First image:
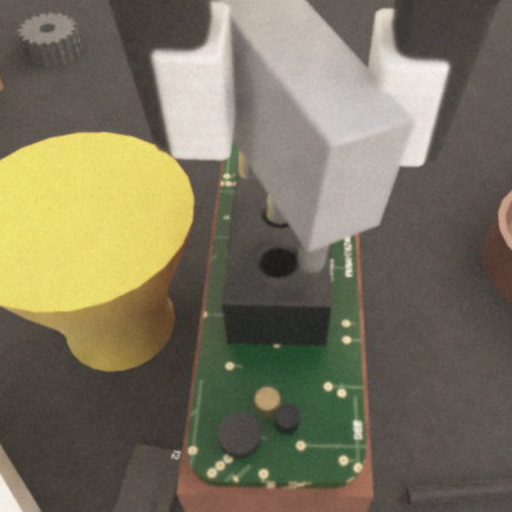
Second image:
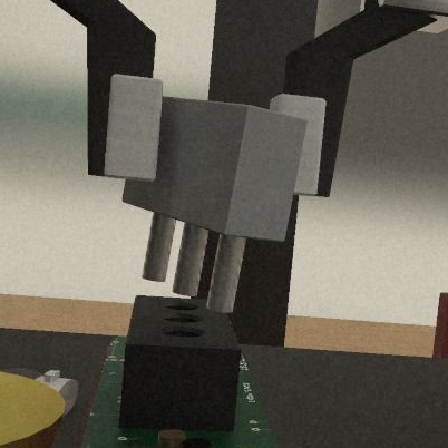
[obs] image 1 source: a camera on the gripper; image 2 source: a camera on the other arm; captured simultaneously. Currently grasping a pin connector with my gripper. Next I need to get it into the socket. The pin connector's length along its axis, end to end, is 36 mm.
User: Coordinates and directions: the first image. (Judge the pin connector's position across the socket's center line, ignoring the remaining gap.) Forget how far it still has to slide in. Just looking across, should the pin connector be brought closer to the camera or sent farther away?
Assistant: farther away

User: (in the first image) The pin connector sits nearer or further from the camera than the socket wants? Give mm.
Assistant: Nearer, 6 mm.

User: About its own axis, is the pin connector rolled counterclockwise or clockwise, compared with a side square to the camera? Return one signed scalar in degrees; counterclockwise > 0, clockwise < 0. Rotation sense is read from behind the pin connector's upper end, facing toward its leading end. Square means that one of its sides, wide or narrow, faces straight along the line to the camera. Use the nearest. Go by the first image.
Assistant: 34

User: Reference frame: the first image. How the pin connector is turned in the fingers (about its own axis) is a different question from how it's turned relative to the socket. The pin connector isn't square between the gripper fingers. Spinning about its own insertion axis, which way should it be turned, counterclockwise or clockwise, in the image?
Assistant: clockwise

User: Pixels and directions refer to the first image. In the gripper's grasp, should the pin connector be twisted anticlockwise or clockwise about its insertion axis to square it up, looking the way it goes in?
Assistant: Clockwise

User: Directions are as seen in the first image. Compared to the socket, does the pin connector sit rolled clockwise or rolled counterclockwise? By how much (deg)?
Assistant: Counterclockwise, 30°

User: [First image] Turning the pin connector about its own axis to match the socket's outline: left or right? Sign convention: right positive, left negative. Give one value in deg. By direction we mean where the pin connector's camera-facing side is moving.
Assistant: -30

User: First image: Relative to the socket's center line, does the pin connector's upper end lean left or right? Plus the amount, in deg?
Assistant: Right, 5°

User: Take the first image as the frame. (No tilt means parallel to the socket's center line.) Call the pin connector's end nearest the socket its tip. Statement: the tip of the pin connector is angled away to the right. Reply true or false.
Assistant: false
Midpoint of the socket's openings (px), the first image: (280, 211)
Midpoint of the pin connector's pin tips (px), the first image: (279, 214)
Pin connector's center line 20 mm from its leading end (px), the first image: (290, 133)
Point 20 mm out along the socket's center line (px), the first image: (280, 136)
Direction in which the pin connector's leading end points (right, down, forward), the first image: [-0.13, 0.60, 0.79]
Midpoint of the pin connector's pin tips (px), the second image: (184, 293)
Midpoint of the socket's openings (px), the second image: (181, 317)
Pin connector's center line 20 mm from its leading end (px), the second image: (203, 190)
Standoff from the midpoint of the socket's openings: 6 mm
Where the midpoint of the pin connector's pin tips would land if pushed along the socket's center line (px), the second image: (181, 324)
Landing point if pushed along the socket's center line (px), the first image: (279, 234)
